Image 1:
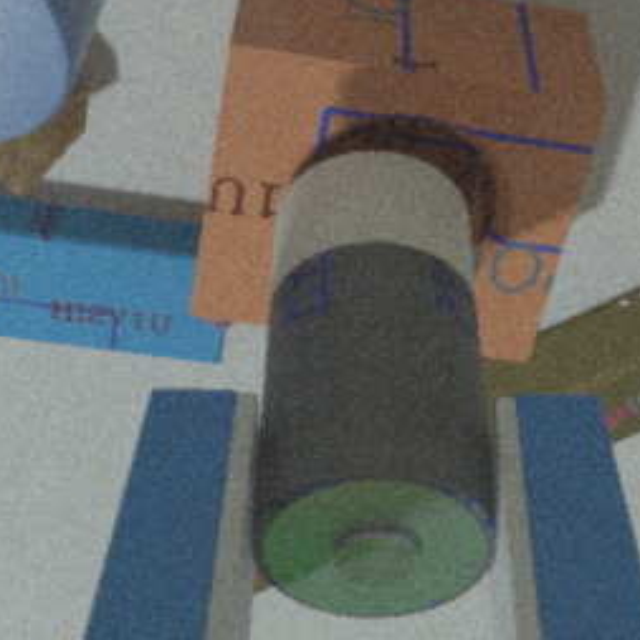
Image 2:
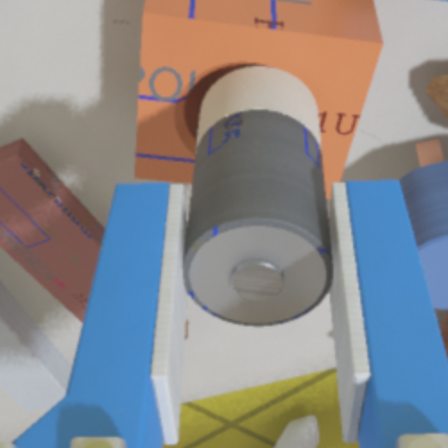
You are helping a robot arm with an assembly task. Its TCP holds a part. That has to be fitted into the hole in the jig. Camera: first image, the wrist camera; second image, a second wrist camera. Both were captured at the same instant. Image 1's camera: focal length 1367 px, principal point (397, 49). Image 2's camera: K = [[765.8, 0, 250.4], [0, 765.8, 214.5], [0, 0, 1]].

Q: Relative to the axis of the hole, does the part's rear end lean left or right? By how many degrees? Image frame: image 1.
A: 1° right
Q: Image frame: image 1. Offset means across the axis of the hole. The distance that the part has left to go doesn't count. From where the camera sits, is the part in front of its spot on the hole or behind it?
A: behind
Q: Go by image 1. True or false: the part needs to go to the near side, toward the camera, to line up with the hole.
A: True
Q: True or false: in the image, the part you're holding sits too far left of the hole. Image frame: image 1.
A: True
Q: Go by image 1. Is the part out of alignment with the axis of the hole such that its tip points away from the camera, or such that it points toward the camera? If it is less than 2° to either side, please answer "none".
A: toward
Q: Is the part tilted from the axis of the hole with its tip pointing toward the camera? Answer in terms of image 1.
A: yes
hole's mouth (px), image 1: (399, 208)
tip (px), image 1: (372, 223)
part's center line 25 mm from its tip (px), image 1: (373, 366)
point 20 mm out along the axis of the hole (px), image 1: (400, 307)
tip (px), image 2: (259, 117)
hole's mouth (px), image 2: (243, 119)
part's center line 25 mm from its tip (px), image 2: (258, 187)
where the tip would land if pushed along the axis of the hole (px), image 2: (259, 114)
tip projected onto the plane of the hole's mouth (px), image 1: (372, 217)
